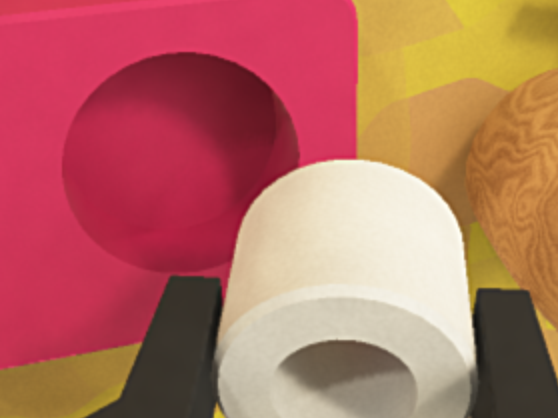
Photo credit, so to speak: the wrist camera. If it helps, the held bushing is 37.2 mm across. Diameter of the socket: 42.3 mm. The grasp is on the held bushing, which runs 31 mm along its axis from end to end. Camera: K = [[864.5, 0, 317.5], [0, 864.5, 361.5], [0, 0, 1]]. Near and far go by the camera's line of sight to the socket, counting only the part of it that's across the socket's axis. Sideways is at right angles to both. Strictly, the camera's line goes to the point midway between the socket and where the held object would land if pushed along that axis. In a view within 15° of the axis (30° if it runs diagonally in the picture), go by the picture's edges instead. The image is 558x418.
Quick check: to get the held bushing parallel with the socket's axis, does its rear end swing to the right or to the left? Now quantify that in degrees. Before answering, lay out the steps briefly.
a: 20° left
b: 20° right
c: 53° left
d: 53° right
Leading end at (349, 259)
30 mm back along its center line: (343, 388)
If it were straight, that would be at (416, 370)
The difference has a component of 73.0 px to the left
At about 7.19 px/mm, that's 73.0 / 7.19 = 10.2 mm
Its rear end leans asin(10.2 / 30) = 20° that way, so its leading end points to the right
=> b
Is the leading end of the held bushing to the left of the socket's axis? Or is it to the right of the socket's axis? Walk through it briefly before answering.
Leading end at (349, 259), socket at (185, 171)
Gap along the axis ≈ 26.9 mm
Pushed straight in, it lands at (305, 186)
Its miss has a component of 100.7 px to the right
Scale that way ≈ 5.47 px/mm
Offset = 100.7 / 5.47 = 18.4 mm
=> right
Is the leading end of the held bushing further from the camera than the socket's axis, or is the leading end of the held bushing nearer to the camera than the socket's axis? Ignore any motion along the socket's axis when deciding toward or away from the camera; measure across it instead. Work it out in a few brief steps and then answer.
Leading end at (349, 259), socket at (185, 171)
Gap along the axis ≈ 26.9 mm
Pushed straight in, it lands at (305, 186)
Its miss has a component of 66.8 px further from the camera
Scale that way ≈ 4.91 px/mm
Offset = 66.8 / 4.91 = 13.6 mm
=> further
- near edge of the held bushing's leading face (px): (310, 165)
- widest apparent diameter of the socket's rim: 238 px
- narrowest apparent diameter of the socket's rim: 219 px
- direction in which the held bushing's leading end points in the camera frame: [0.05, -0.69, 0.72]
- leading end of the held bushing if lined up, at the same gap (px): (214, 247)
